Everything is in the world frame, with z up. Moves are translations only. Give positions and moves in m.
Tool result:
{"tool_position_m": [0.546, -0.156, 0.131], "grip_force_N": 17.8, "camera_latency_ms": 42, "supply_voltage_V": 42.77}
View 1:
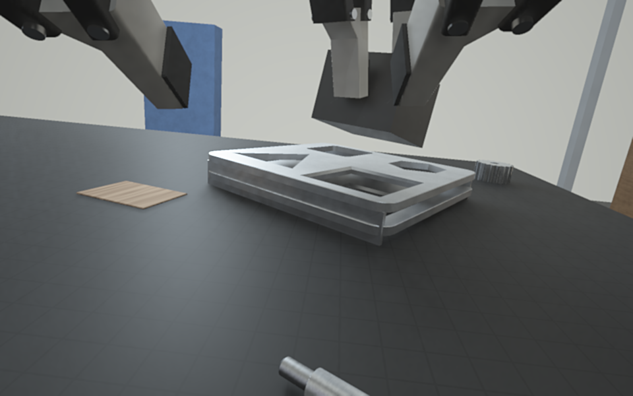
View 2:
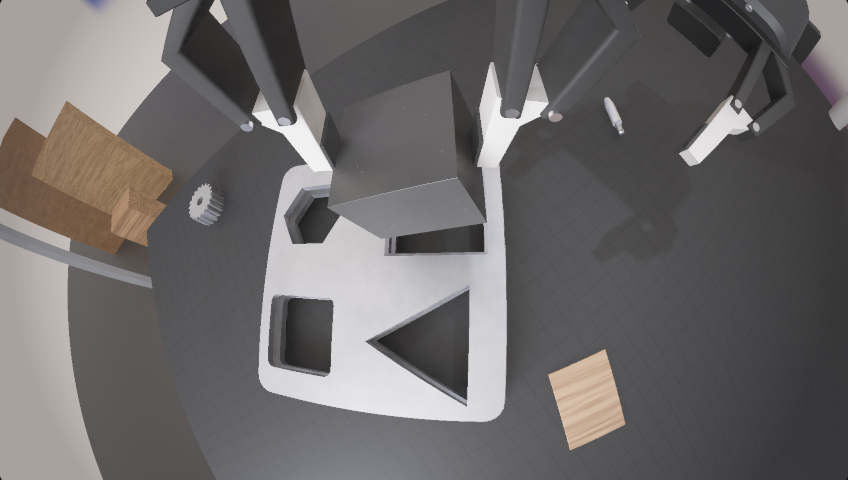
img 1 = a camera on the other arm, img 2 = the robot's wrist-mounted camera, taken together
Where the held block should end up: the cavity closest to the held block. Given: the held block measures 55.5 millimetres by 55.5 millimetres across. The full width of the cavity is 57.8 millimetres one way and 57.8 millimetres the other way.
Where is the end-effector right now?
[0.546, -0.156, 0.131]
